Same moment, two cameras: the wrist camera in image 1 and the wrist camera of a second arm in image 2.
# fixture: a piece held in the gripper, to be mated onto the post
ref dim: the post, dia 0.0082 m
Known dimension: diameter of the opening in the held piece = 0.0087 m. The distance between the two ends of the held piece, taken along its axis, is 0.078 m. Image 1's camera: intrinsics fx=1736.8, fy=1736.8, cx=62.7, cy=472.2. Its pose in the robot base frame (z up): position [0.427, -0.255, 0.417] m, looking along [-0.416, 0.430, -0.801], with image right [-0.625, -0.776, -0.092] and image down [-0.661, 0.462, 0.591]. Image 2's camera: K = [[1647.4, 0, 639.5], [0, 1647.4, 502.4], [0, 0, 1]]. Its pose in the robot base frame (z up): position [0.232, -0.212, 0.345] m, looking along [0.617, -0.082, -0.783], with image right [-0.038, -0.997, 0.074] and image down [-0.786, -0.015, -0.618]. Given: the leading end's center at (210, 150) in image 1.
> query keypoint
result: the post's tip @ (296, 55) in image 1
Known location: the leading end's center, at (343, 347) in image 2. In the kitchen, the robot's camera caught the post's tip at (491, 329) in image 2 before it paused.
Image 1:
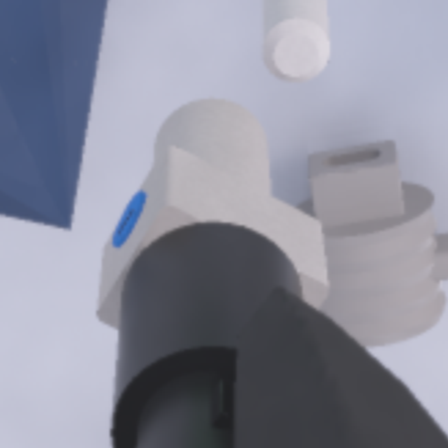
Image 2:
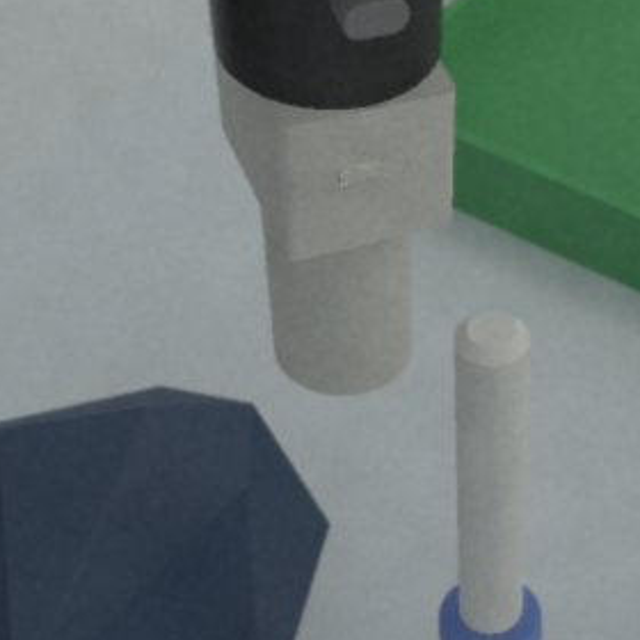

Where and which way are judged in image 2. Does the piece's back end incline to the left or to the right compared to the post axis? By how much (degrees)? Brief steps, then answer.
Leading end at (343, 347)
30 mm back along its center line: (332, 116)
If it were straight, that would be at (320, 116)
The difference has a component of 11.7 px to the right
At about 11.3 px/mm, that's 11.7 / 11.3 = 1.0 mm
Its back end leans asin(1.0 / 30) = 2° that way, so its leading end points to the left
Answer: right, 2°

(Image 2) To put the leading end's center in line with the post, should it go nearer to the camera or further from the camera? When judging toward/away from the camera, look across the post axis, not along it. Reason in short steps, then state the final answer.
Image 2: leading end at (343, 347), post at (491, 329)
Image 1: leading end at (210, 150), post at (296, 55)
Let g be the gap along the axis, d the offset away from image 2's camera, and s the offset to the right in image 2
s ≈ -15.6 mm
In image 2 it looks -2.1 mm out along the axis: 0.7 g + 0.72 d + 0.05 s = -2.1
In image 1 it looks 10.8 mm out along the axis: 0.39 g - 0.74 d - 0.55 s = 10.8
Solving: g = 0.8 mm, d = -2.6 mm
Answer: further
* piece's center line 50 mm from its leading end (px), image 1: (212, 360)
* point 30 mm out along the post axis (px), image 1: (300, 168)
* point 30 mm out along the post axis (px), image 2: (492, 102)
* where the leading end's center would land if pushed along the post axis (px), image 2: (343, 352)
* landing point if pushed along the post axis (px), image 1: (210, 148)

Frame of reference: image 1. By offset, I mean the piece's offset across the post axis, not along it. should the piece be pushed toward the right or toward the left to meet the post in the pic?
toward the right

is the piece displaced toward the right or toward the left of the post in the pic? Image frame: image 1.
toward the left
